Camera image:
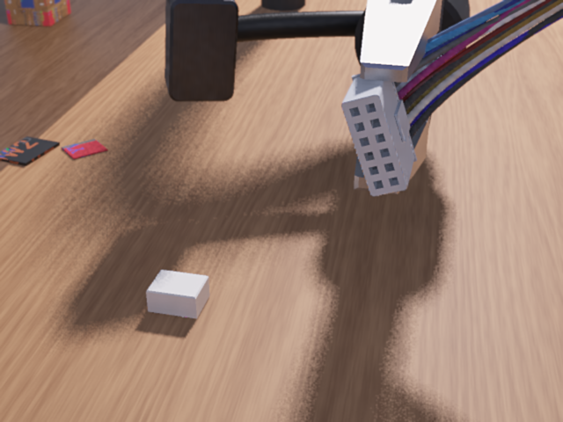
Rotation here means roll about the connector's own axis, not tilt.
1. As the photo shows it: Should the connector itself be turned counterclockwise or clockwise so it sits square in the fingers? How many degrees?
20 deg clockwise
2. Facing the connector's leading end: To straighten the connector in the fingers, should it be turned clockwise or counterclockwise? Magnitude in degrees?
20 deg clockwise
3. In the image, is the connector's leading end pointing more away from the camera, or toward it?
toward
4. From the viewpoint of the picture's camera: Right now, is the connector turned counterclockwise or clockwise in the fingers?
counterclockwise
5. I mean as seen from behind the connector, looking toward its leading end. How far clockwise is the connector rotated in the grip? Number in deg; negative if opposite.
20
